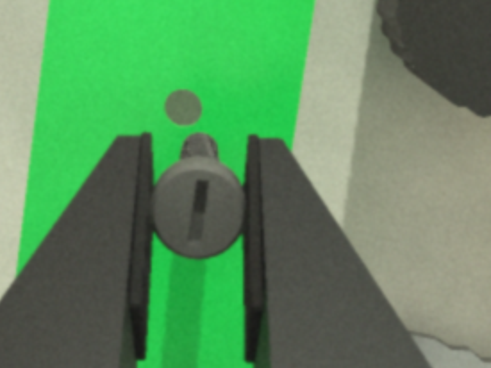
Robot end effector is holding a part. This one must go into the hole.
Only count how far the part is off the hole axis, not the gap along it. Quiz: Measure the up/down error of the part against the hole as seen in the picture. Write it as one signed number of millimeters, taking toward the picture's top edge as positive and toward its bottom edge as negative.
-6 mm
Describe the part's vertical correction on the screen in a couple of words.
Move it up
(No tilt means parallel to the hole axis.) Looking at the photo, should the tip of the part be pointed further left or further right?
It should be pointed further right.
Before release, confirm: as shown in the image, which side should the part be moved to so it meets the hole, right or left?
Left
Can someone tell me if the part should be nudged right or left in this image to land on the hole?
It should be nudged left.
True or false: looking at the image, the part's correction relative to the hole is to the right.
False
